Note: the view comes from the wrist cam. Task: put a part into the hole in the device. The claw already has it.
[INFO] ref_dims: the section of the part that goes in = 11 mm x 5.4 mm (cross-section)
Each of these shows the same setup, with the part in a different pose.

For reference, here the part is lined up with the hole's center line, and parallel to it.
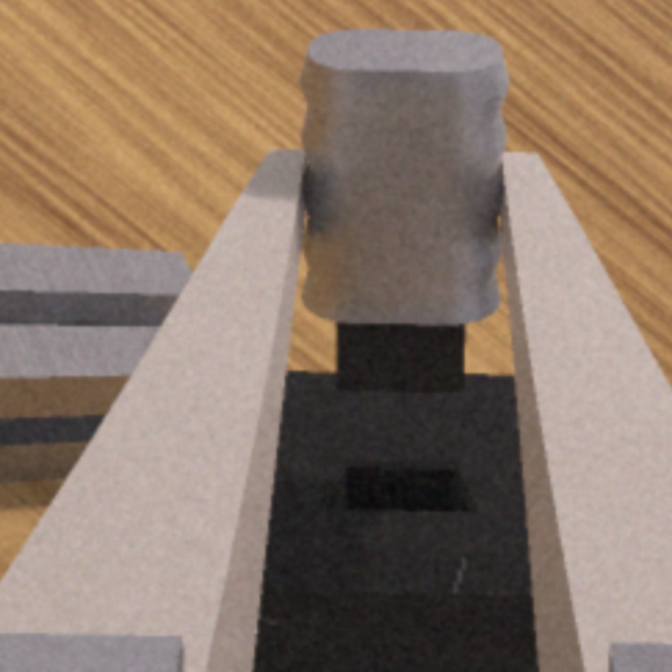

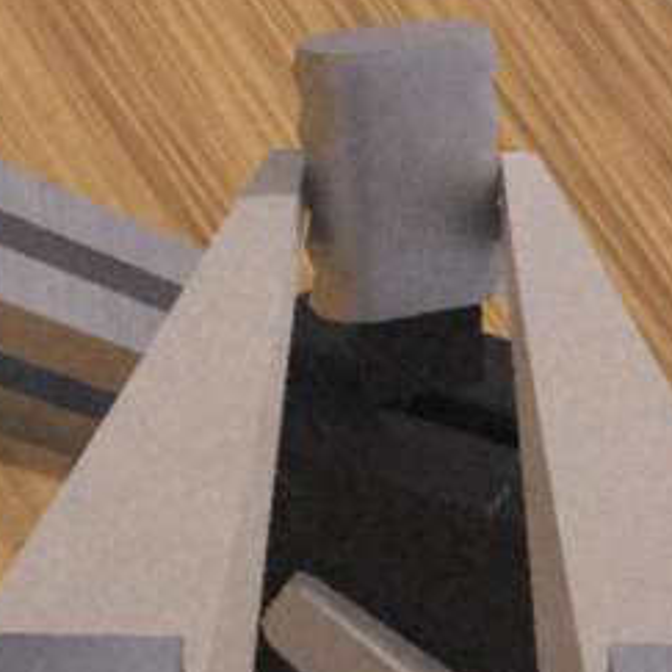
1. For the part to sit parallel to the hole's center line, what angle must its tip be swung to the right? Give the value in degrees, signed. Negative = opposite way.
-17
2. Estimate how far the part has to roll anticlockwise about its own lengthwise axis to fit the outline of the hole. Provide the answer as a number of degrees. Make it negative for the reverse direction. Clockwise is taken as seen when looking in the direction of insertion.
-31
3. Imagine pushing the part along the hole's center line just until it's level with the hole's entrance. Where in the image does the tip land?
(410, 399)
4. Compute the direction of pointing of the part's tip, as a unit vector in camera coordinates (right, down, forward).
[0.06, 0.98, 0.21]

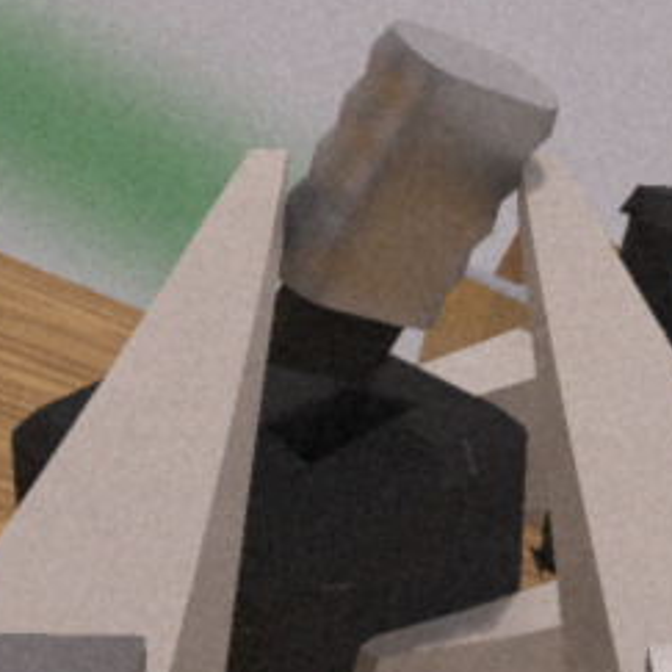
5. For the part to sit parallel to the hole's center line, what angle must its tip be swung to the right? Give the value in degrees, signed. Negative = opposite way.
28
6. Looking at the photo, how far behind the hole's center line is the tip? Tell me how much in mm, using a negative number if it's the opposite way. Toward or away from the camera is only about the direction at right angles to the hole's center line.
1.1
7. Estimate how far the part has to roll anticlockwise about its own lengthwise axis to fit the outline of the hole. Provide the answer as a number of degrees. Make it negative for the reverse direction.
23
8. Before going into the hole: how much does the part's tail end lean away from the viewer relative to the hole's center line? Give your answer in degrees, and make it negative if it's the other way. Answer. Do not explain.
1
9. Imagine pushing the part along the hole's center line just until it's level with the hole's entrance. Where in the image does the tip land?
(306, 410)
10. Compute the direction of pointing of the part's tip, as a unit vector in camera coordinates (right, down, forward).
[-0.48, 0.83, 0.28]

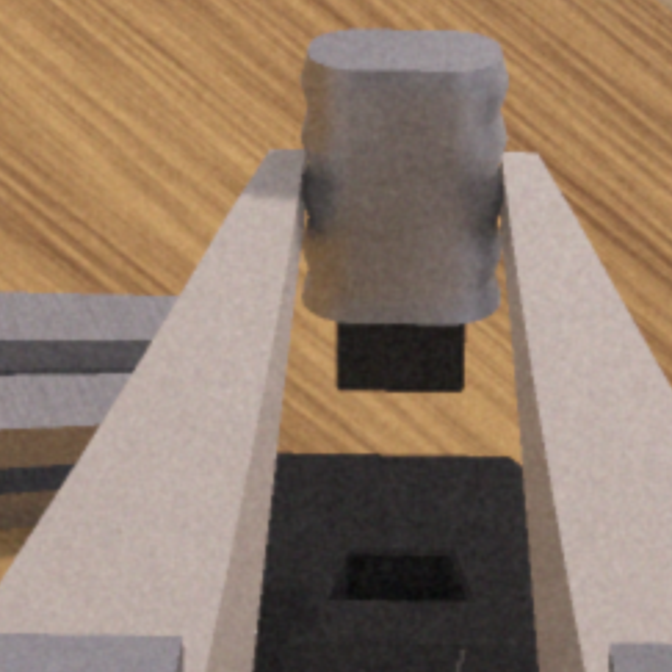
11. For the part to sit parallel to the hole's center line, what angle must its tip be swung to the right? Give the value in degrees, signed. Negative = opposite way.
0
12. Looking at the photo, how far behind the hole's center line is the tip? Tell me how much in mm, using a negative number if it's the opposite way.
0.1
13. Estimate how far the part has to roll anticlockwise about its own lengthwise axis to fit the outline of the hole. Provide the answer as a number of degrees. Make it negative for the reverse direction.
0
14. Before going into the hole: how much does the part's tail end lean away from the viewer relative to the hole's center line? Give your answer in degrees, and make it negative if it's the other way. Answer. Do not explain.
0
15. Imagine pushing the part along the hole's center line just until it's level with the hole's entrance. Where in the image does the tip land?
(397, 573)
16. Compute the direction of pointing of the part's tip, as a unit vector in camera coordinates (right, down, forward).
[-0.01, 0.94, 0.35]

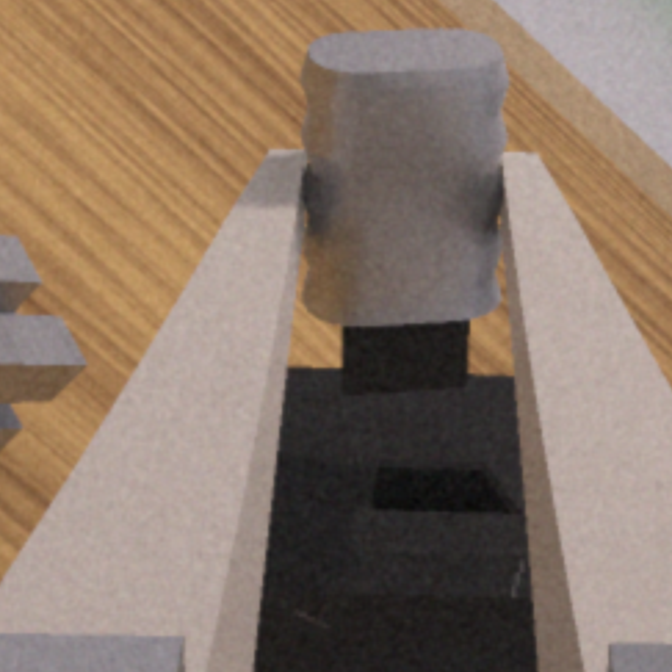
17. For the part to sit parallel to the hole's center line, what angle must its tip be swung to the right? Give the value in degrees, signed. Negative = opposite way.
-7
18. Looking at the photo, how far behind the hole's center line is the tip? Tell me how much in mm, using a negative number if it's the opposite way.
1.7
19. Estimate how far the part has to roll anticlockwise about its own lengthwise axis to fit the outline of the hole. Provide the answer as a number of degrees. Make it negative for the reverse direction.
-1
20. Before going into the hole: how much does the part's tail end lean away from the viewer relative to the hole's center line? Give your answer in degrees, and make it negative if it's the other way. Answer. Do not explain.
-1
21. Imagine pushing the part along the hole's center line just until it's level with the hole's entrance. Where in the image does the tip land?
(386, 466)
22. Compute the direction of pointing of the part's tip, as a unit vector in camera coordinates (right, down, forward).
[-0.01, 0.94, 0.35]

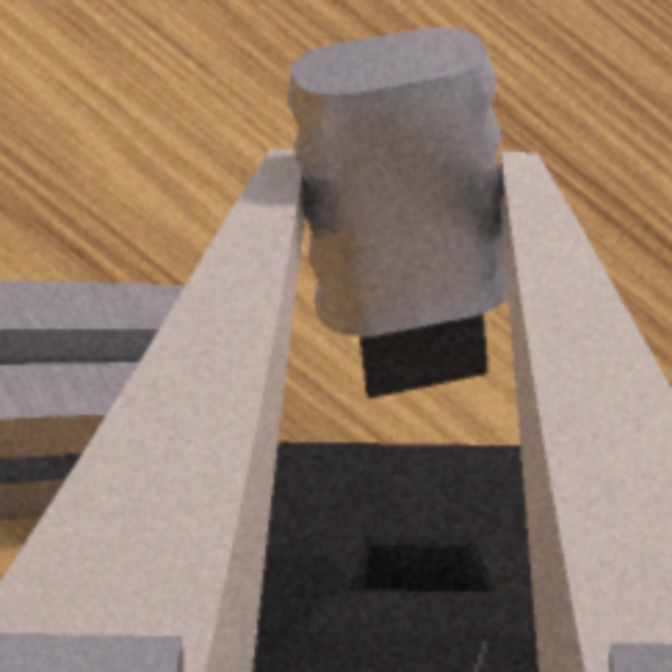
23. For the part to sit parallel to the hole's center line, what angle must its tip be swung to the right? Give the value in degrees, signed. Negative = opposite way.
-6
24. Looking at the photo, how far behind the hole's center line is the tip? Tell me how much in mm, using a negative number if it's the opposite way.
2.5
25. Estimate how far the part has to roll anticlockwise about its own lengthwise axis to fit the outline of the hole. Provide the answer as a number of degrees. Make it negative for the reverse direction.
-13
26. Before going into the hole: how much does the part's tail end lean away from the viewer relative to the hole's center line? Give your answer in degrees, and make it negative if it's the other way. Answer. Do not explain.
-5
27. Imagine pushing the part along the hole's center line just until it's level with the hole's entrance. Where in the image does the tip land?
(417, 547)
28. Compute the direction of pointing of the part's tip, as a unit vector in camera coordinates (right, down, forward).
[0.09, 0.90, 0.43]

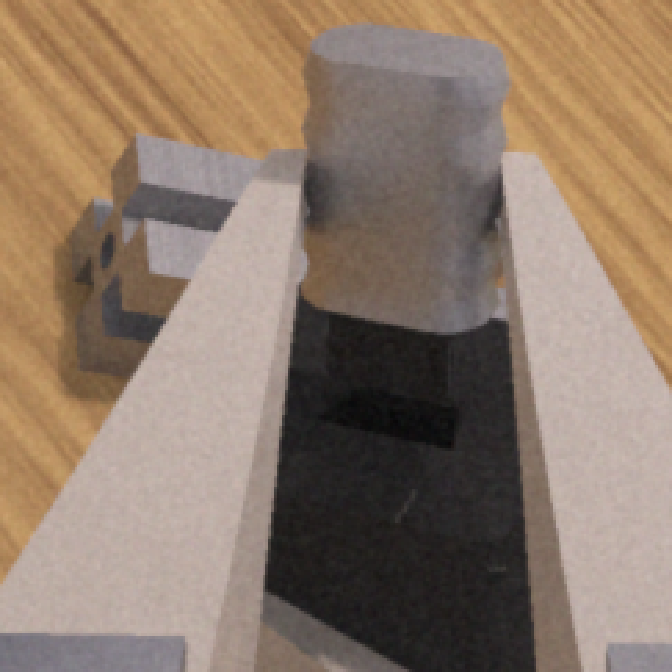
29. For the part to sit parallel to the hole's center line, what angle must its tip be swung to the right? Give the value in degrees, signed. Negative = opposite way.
0
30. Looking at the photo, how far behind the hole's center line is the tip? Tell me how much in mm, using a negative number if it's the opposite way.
0.4
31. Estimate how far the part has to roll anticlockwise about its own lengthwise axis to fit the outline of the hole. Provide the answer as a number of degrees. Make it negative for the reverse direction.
0
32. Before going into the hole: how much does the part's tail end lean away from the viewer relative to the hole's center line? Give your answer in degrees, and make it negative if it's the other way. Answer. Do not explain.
0
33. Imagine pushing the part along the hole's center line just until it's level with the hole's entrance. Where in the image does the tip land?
(397, 408)
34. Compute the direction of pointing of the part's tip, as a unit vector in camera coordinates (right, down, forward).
[-0.02, 0.94, 0.35]

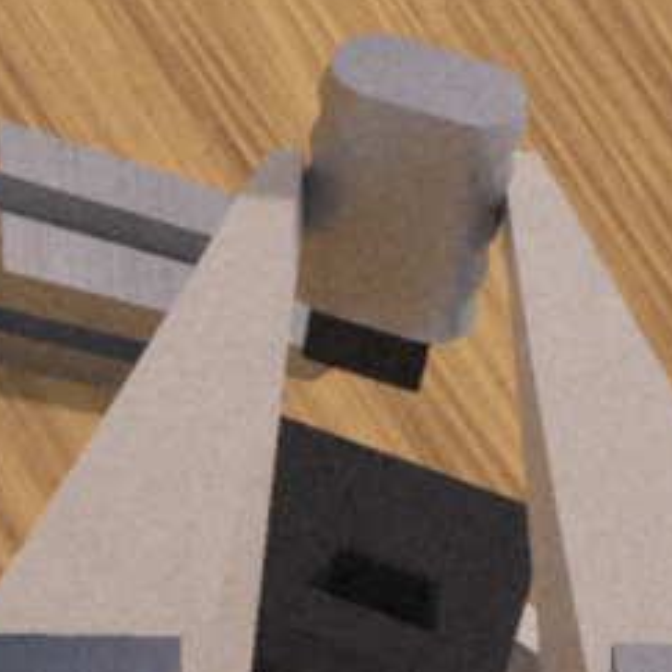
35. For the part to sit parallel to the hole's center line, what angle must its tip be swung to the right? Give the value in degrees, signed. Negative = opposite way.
-2
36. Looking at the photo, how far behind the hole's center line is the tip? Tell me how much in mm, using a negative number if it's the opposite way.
0.8
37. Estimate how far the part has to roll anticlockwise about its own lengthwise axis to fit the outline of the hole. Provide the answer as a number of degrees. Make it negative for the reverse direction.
-2
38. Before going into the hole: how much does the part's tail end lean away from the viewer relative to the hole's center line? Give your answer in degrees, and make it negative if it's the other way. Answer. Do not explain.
-9
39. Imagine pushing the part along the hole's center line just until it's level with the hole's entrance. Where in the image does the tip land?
(312, 556)
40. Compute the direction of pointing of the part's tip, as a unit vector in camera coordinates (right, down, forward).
[-0.17, 0.82, 0.54]
